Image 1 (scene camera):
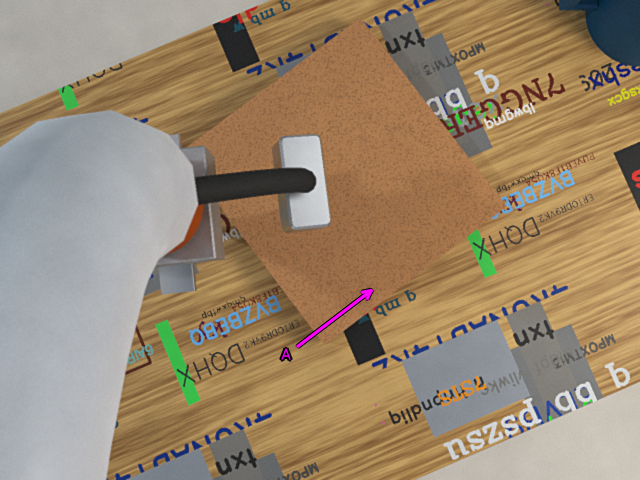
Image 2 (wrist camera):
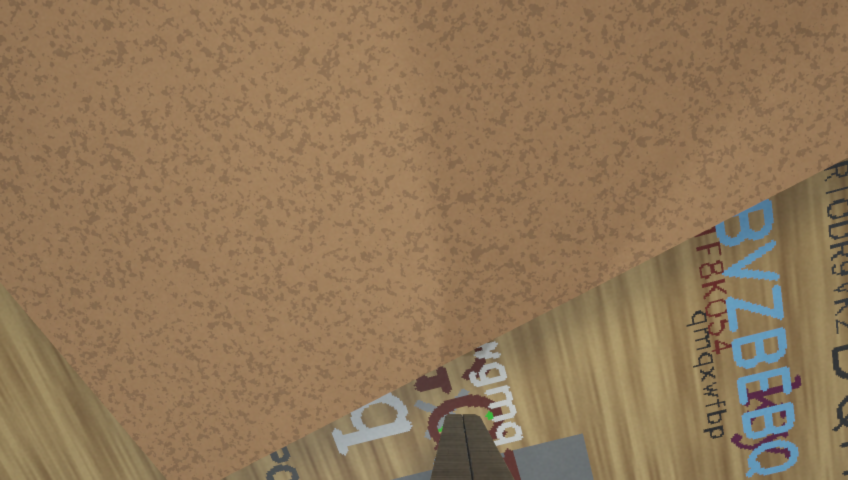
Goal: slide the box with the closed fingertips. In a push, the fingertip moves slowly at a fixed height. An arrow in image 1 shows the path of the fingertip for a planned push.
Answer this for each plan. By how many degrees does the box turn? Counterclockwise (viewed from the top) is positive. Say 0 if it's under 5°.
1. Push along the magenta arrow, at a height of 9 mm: 19
